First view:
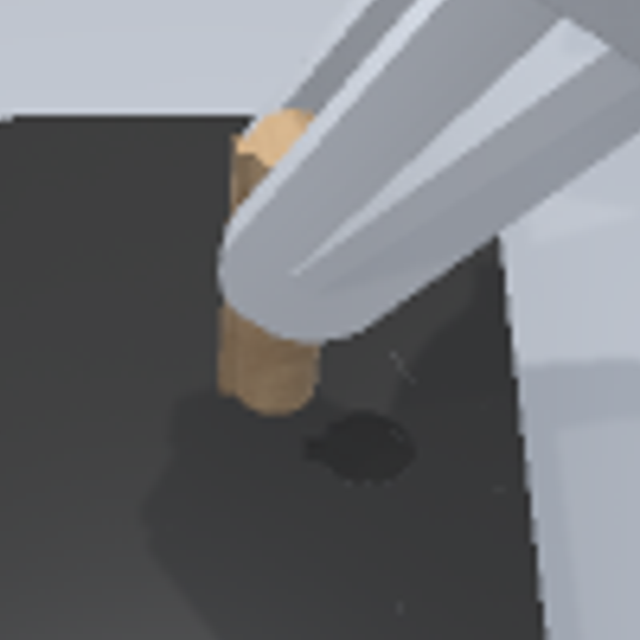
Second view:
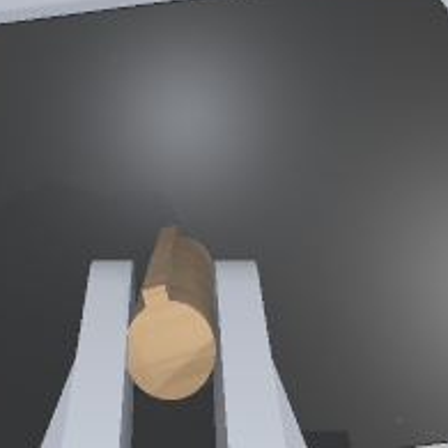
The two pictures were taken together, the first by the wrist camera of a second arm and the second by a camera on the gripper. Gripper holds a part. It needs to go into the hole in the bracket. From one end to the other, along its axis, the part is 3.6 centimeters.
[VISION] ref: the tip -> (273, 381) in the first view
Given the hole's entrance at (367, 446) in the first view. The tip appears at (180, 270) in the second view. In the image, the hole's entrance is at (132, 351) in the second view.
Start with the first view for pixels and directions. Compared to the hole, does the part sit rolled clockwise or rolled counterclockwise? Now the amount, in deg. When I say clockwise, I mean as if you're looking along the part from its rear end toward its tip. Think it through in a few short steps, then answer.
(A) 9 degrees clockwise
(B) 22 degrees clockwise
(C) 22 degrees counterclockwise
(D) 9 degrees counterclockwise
Across its tip, its midline runs from (225, 386) to (321, 377)
Matched to the hole, that would run from (225, 380) to (322, 383)
So it's rolled about 9° counterclockwise
Answer: D
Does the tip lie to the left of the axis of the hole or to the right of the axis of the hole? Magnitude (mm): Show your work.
Tip at (273, 381), hole at (367, 446)
Gap along the axis ≈ 1.5 mm
Pushed straight in, it lands at (273, 390)
Its miss has a component of 96.5 px left
Scale that way ≈ 9.4 px/mm
Offset = 96.5 / 9.4 = 10.3 mm
Answer: 10.3 mm left
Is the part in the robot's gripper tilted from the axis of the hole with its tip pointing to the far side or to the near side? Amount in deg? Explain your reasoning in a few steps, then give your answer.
Tip at (273, 381)
10 mm back along its center line: (279, 319)
If it were straight, that would be at (275, 317)
The difference has a component of 2.0 px to the near side
At about 6.88 px/mm, that's 2.0 / 6.88 = 0.3 mm
Its rear end leans asin(0.3 / 10) = 2° that way, so its tip points to the far side
Answer: 2 degrees to the far side
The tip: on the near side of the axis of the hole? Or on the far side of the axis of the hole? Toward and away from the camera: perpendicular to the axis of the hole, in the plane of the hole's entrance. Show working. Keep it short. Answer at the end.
The first view: tip at (273, 381), hole at (367, 446)
The second view: tip at (180, 270), hole at (132, 351)
Let g be the gap along the axis, d the offset away from the first view's camera, and s the offset to the right in the first view
s ≈ -10.3 mm
In the first view it looks 6.2 mm out along the axis: 0.66 g + 0.75 d + 0.02 s = 6.2
In the second view it looks 4.1 mm across the axis (right is positive): 0.96 d + 0.28 s = 4.1
Solving: g = 1.4 mm, d = 7.3 mm
Answer: Far side
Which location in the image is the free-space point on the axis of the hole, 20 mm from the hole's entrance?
(375, 315)
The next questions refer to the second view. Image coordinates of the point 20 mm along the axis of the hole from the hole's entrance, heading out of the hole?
(122, 396)
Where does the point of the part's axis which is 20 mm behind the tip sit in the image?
(175, 307)
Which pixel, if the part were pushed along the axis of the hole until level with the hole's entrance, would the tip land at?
(181, 268)
